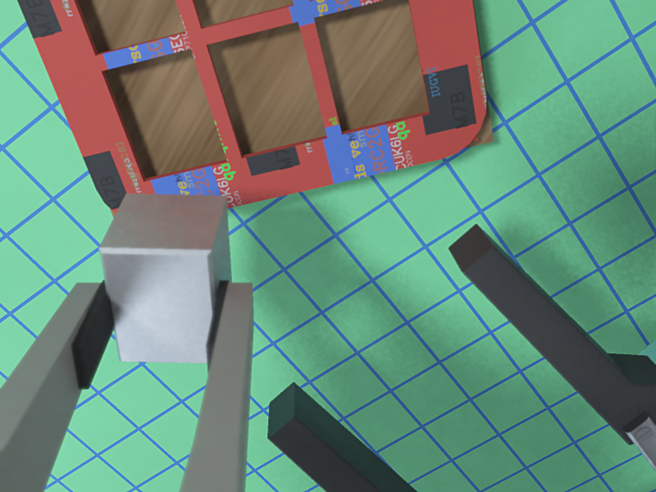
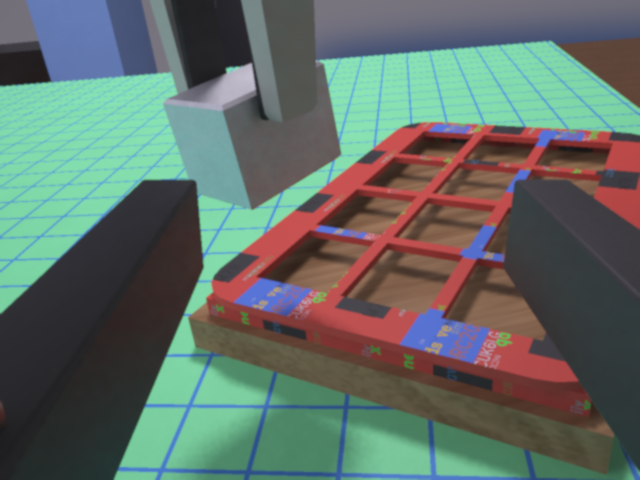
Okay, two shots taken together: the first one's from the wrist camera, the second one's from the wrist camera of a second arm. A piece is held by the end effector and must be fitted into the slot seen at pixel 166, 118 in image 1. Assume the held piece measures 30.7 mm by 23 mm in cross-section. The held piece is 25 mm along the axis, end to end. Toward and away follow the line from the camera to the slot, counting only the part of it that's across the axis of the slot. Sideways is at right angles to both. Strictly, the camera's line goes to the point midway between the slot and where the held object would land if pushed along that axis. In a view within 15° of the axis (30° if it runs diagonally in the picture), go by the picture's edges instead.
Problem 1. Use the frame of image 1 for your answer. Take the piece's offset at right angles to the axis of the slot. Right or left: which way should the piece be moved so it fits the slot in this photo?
left

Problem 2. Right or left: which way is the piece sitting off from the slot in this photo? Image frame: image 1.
right

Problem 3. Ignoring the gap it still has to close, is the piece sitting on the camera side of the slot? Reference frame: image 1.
No

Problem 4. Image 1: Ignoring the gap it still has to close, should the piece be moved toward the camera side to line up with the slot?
Yes

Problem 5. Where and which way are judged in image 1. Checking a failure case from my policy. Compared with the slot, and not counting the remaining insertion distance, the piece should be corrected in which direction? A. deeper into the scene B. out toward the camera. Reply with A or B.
B

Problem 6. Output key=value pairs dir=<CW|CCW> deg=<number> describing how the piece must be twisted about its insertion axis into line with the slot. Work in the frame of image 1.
dir=CCW deg=14

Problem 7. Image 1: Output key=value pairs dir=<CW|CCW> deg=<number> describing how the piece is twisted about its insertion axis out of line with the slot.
dir=CW deg=14

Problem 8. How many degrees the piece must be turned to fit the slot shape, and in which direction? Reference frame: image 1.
14° counterclockwise

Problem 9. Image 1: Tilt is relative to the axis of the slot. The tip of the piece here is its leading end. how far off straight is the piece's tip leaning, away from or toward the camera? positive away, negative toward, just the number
-6°

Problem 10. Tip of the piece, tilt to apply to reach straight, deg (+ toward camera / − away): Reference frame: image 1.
-6°

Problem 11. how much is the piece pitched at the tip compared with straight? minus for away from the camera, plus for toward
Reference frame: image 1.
+6°
